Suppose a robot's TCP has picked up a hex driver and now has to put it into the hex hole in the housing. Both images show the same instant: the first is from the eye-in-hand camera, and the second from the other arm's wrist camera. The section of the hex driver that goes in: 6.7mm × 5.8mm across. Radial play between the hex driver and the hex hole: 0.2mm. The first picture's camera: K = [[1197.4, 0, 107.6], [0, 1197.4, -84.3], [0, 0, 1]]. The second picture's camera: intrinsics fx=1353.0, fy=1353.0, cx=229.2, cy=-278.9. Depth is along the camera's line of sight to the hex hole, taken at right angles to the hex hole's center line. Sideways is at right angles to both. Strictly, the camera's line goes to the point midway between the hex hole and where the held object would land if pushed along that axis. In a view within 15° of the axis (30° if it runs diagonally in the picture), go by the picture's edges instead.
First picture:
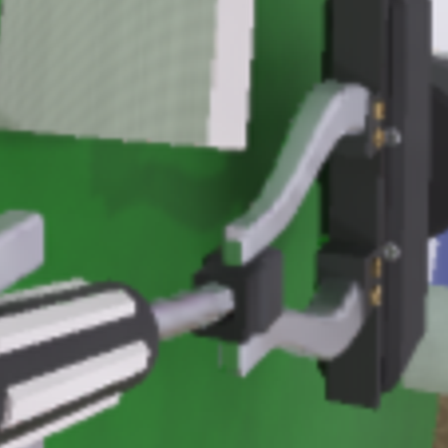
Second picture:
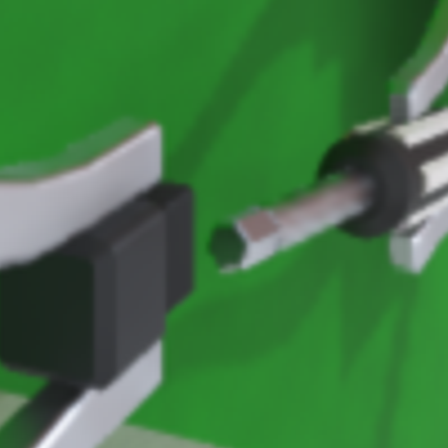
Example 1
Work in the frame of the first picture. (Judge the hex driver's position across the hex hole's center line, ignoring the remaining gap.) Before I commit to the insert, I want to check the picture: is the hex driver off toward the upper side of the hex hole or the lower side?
It's off toward the upper side in the picture.
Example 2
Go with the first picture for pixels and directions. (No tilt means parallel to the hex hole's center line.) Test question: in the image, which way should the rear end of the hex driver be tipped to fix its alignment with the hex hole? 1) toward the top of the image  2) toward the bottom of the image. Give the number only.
2
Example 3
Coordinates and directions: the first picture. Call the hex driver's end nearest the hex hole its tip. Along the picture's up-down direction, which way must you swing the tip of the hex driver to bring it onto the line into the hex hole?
Upward
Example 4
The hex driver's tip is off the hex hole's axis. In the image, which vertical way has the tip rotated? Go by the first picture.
Down
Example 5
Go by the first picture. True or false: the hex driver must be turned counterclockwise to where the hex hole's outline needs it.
False
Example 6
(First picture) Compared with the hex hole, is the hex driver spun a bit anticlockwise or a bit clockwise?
anticlockwise
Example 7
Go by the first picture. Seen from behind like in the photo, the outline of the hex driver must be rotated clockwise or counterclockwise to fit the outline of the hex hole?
clockwise
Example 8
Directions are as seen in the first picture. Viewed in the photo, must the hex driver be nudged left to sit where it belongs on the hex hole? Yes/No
Yes
